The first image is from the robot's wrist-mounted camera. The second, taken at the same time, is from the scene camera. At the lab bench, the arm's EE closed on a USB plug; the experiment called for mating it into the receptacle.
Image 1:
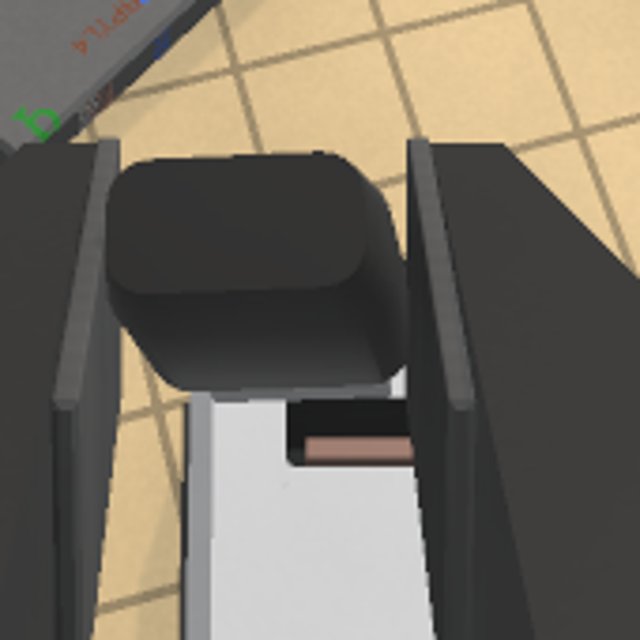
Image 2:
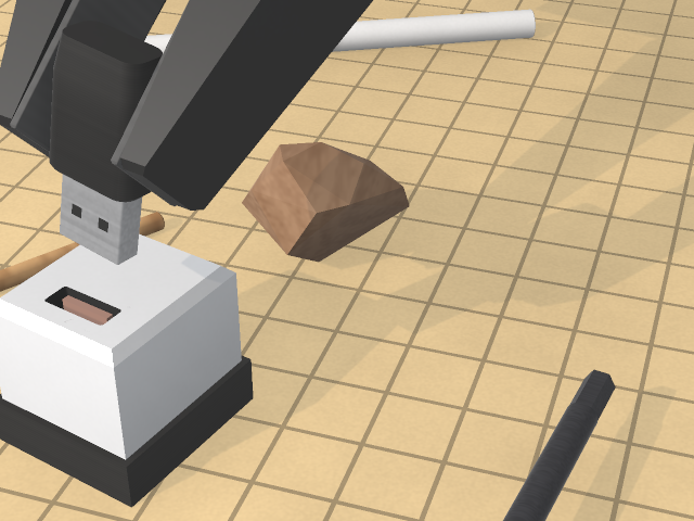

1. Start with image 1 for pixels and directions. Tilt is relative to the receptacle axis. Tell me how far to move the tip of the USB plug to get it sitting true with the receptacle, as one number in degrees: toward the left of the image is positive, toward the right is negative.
7°

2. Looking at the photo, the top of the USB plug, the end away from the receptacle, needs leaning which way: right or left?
right

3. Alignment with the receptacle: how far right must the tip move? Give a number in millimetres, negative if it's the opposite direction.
5.2

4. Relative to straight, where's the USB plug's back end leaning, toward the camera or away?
It's leaning toward the camera.

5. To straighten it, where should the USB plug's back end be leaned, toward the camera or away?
It should be leaned away from the camera.
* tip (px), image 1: x=302, y=366
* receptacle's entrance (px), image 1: x=372, y=431
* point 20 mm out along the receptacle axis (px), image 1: x=384, y=331
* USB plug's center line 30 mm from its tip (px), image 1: x=242, y=239
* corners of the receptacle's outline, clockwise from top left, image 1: x=286, y=396, x=457, y=396, x=461, y=466, x=286, y=466
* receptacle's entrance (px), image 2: x=82, y=305
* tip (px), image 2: x=98, y=244
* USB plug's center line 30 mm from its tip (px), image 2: x=110, y=64
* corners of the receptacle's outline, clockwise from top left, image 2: x=43, y=300, x=64, y=285, x=122, y=310, x=101, y=326
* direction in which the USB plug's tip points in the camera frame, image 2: [-0.16, 0.83, 0.53]
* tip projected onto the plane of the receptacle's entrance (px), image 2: x=107, y=316
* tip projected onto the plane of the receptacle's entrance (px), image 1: x=299, y=431
